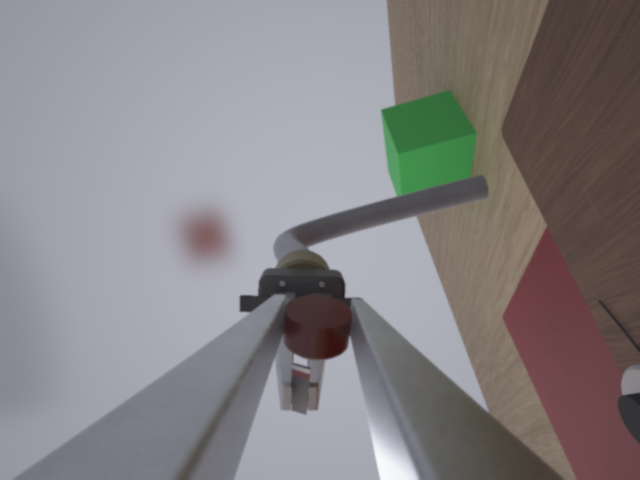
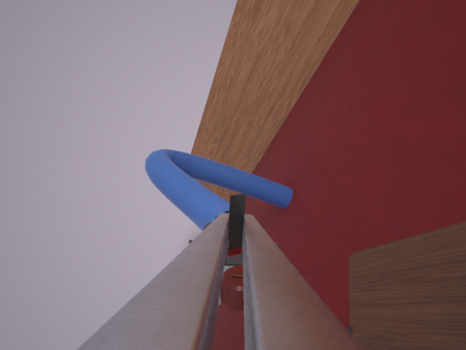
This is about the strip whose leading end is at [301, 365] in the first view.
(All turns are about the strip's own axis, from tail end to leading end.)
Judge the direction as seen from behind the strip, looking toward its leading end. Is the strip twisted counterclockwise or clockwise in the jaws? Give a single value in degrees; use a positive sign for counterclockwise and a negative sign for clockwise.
+17
